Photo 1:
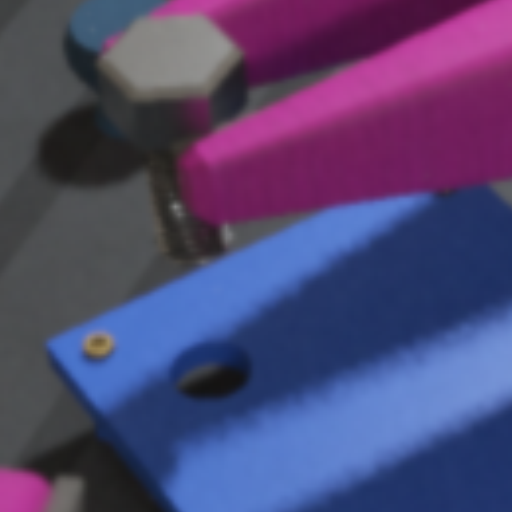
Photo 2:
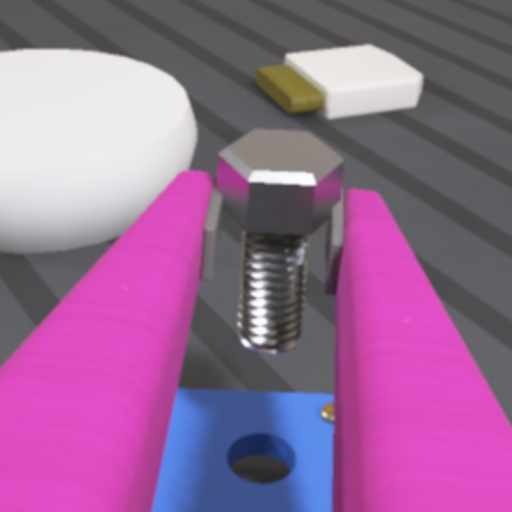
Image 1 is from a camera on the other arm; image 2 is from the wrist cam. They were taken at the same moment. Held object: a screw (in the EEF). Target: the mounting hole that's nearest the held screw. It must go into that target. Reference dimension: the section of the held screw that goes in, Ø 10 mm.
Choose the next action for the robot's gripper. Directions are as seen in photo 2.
It's lined up and straight, so push it straight in.
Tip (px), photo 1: (194, 242)
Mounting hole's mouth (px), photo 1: (210, 370)
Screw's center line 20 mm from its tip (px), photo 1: (178, 124)
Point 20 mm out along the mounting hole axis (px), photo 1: (197, 264)
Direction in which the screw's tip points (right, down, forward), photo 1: [0.04, 0.72, 0.69]
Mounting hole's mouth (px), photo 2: (261, 457)
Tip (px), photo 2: (269, 335)
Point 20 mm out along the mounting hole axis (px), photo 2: (267, 357)
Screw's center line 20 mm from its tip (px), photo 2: (277, 222)
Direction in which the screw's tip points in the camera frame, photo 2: [-0.06, 0.92, 0.38]
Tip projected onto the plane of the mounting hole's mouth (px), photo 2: (262, 457)
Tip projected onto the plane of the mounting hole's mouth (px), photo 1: (210, 369)
